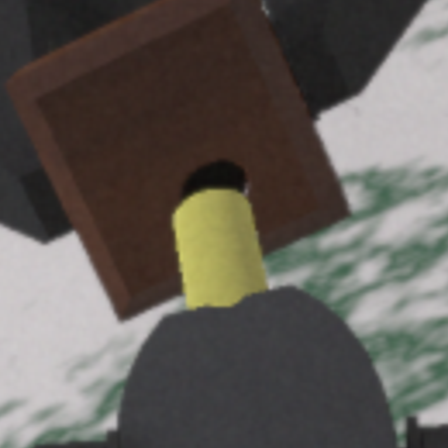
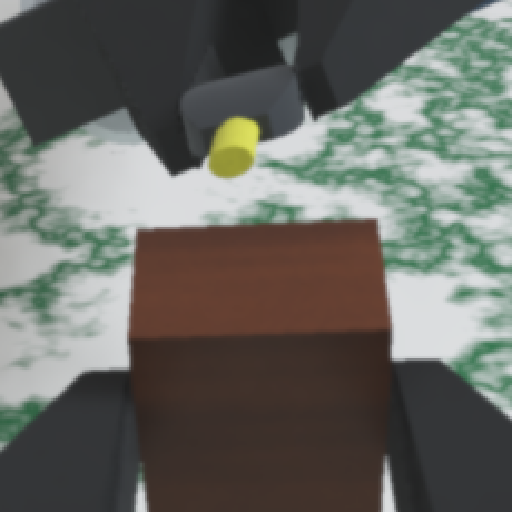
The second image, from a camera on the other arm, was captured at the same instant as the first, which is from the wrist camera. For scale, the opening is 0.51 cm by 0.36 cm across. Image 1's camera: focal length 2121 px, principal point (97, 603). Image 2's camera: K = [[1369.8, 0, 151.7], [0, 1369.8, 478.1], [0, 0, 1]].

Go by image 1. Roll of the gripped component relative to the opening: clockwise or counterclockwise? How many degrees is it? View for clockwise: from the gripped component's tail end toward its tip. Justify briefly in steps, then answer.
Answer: Across its tip, its midline runs from (174, 222) to (249, 203)
Matched to the opening, that would run from (176, 228) to (246, 196)
So it's rolled about 12° clockwise
Answer: 12° clockwise
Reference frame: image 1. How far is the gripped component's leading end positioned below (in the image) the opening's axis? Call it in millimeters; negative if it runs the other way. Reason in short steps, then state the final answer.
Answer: Tip at (211, 213), opening at (214, 188)
Gap along the axis ≈ 26.1 mm
Pushed straight in, it lands at (216, 159)
Its miss has a component of 28.8 px up in the image
Scale that way ≈ 13.67 px/mm
Offset = 28.8 / 13.67 = 2.1 mm
Answer: -2.1
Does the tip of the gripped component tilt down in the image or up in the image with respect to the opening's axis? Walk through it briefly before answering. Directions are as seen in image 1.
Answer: Tip at (211, 213)
20 mm back along its center line: (244, 381)
If it were straight, that would be at (206, 270)
The difference has a component of 115.0 px down in the image
At about 18.28 px/mm, that's 115.0 / 18.28 = 6.3 mm
Its tail end leans asin(6.3 / 20) = 18° that way, so its tip points up in the image
Answer: Up
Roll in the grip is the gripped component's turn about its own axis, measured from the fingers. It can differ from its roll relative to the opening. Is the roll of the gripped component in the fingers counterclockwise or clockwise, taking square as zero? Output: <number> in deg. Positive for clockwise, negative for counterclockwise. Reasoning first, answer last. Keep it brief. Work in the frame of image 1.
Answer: Across its tip, its midline runs from (174, 222) to (249, 203)
Square in the fingers, that would run from (173, 216) to (249, 209)
So it's rolled about 10° counterclockwise
Answer: -10
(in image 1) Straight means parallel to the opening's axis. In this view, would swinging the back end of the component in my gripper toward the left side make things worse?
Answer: No
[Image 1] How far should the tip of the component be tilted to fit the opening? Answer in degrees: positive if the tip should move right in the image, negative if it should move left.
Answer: +6°
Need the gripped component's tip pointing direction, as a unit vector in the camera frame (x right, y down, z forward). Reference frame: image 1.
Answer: [-0.05, -0.61, 0.79]
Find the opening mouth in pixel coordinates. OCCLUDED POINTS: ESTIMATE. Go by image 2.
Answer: (244, 339)
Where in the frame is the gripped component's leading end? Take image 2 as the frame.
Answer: (230, 162)
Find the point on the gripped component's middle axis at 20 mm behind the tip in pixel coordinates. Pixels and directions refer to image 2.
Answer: (239, 123)
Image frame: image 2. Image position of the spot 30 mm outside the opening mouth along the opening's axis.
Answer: (241, 156)
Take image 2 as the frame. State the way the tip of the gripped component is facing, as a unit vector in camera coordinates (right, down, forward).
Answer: [-0.10, 0.43, -0.90]
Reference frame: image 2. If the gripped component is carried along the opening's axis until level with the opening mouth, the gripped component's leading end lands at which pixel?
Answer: (231, 323)
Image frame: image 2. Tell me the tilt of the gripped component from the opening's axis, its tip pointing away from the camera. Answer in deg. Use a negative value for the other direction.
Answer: -19
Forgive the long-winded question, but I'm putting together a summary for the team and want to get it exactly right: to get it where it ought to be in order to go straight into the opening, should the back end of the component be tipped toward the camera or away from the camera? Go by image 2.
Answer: Toward
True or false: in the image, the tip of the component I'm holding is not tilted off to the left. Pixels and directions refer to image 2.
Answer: False
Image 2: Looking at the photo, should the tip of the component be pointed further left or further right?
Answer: It should be pointed further right.
